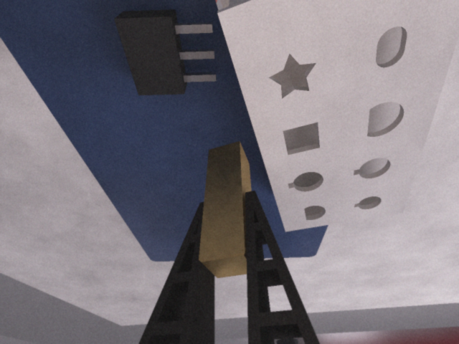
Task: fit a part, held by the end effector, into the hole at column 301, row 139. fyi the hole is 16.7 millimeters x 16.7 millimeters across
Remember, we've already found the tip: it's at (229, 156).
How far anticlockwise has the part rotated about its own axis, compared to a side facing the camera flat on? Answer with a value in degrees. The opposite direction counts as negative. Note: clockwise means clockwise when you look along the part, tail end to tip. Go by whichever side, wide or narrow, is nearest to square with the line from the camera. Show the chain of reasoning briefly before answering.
Across its tip, its midline runs from (216, 159) to (243, 152)
Square to the camera, that would run from (214, 156) to (244, 156)
So it's rolled about 20° anticlockwise
Final answer: 20

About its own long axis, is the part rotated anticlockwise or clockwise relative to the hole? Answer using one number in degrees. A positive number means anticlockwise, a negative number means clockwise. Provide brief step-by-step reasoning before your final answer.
Across its tip, its midline runs from (216, 159) to (243, 152)
Matched to the hole, that would run from (215, 159) to (243, 152)
So it's rolled about 1° anticlockwise
Final answer: 1

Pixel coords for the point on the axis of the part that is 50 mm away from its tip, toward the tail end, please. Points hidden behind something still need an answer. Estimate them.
(229, 250)

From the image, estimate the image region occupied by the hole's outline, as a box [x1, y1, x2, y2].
[282, 122, 319, 155]

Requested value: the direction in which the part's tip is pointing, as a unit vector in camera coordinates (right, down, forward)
[0.00, -0.72, 0.70]

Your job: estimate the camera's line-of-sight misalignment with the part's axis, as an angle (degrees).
42°

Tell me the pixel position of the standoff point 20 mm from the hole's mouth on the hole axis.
(311, 167)

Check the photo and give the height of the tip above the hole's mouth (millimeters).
7.7 mm

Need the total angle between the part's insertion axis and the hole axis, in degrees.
0°
